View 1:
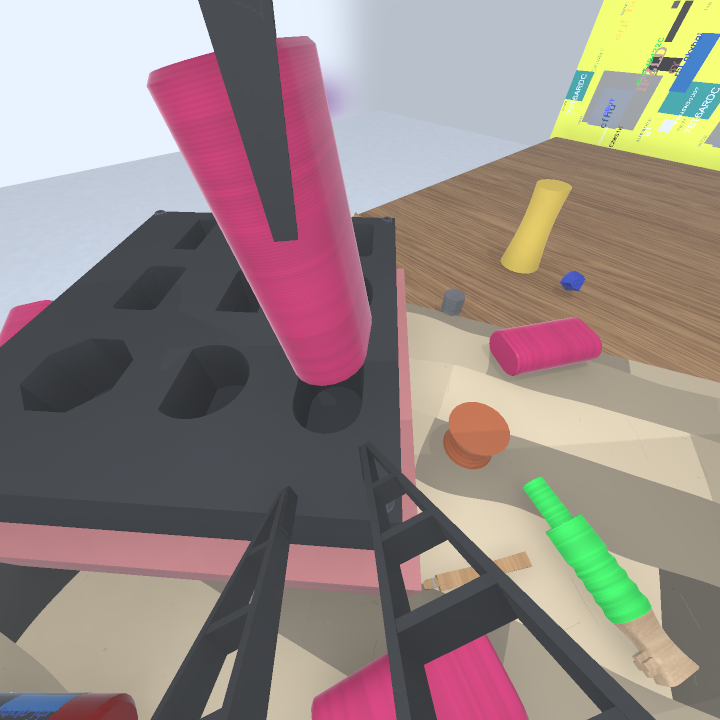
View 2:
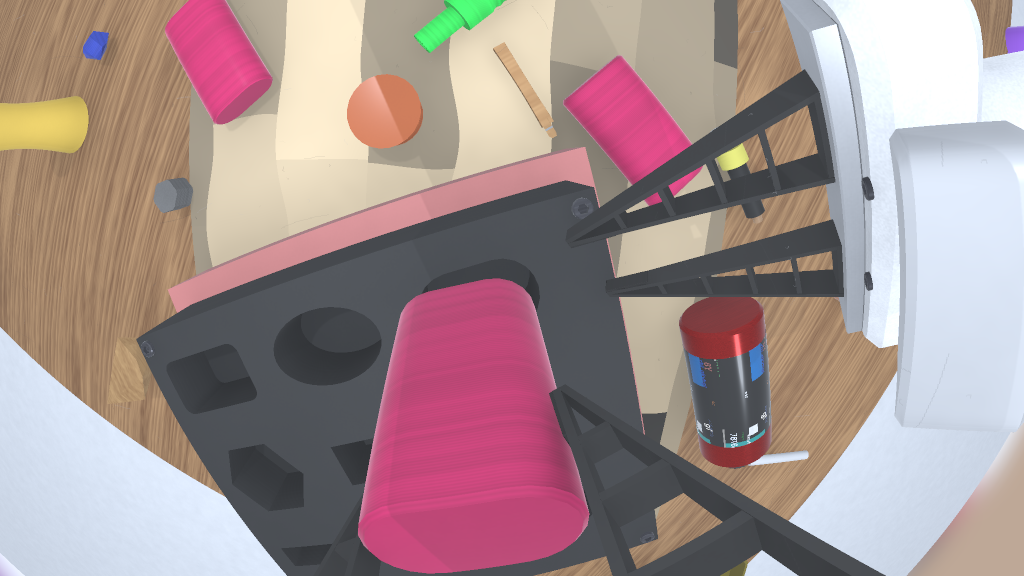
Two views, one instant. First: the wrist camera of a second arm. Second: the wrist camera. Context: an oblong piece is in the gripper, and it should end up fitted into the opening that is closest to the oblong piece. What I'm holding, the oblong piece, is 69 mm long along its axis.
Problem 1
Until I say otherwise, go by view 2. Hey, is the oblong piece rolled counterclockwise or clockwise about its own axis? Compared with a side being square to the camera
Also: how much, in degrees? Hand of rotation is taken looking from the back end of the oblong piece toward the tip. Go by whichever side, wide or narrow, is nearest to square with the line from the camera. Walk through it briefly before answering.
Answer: Across its tip, its midline runs from (406, 332) to (529, 306)
Square to the camera, that would run from (403, 319) to (530, 319)
So it's rolled about 13° counterclockwise
Answer: counterclockwise, 13°
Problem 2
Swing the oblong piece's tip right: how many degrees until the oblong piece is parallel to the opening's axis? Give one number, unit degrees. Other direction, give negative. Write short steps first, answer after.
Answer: Tip at (466, 319)
50 mm back along its center line: (469, 456)
If it were straight, that would be at (463, 417)
The difference has a component of 5.5 px right
At about 5.45 px/mm, that's 5.5 / 5.45 = 1.0 mm
Its back end leans asin(1.0 / 50) = 1° that way, so its tip points left
Answer: 1
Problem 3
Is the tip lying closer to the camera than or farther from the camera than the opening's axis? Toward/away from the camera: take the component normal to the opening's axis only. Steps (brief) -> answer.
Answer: View 2: tip at (466, 319), opening at (478, 303)
View 1: tip at (335, 342), opening at (330, 385)
Let g be the gap along the axis, d the offset away from view 2's camera, and s the offset to the right in view 2
s ≈ -3.6 mm
In view 2 it looks 4.5 mm out along the axis: 0.31 g + 0.95 d + 0.04 s = 4.5
In view 1 it looks 13.8 mm out along the axis: 0.59 g + 0.41 d - 0.69 s = 13.8
Solving: g = 20.4 mm, d = -1.8 mm
Answer: closer
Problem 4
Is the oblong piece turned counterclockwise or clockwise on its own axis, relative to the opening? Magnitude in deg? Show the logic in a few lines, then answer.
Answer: Across its tip, its midline runs from (406, 332) to (529, 306)
Matched to the opening, that would run from (407, 335) to (528, 302)
So it's rolled about 4° clockwise
Answer: clockwise, 4°
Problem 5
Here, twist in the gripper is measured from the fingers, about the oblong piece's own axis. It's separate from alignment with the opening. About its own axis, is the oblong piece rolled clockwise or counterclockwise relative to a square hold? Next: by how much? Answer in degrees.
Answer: clockwise, 17°
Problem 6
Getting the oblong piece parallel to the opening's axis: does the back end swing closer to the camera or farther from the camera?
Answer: closer
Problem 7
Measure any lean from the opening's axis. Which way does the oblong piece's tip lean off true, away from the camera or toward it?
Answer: Toward
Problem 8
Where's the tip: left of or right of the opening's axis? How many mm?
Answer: left, 3.6 mm
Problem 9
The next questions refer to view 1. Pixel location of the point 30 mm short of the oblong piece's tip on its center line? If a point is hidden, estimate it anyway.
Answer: (307, 260)
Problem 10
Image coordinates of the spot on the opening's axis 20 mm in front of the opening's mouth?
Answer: (325, 349)
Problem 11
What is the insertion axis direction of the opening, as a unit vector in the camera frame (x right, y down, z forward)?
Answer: [0.00, 0.65, 0.76]
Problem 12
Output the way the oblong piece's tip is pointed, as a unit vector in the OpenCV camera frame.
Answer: [0.19, 0.68, 0.71]
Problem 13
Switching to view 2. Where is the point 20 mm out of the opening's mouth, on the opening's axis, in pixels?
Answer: (479, 325)
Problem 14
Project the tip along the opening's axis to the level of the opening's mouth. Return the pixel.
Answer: (467, 297)
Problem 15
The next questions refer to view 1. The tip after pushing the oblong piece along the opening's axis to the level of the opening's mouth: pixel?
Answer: (338, 379)
